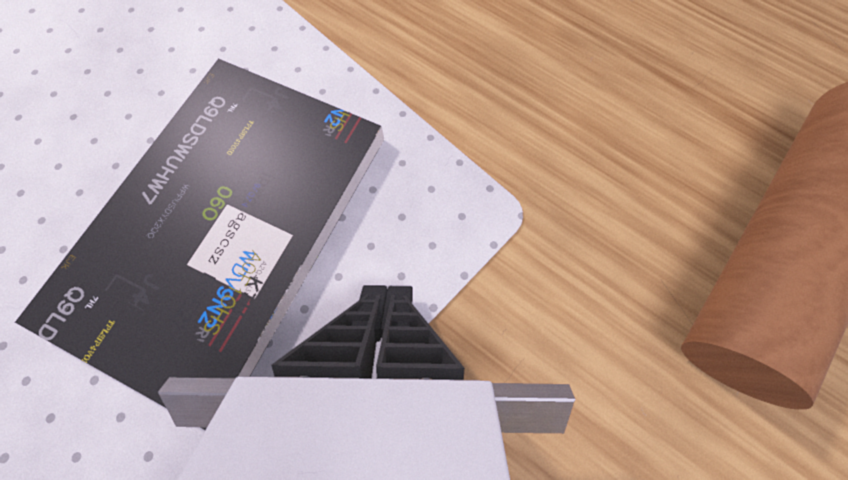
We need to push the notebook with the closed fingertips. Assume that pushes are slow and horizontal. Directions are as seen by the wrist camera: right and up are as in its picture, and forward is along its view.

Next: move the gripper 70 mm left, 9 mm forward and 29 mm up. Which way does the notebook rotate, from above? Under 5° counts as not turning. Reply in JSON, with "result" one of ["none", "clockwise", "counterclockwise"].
{"result": "none"}

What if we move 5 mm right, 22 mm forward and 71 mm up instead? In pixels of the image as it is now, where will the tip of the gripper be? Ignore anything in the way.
(401, 144)

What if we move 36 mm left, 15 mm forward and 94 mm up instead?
(316, 92)

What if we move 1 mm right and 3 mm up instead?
(390, 283)
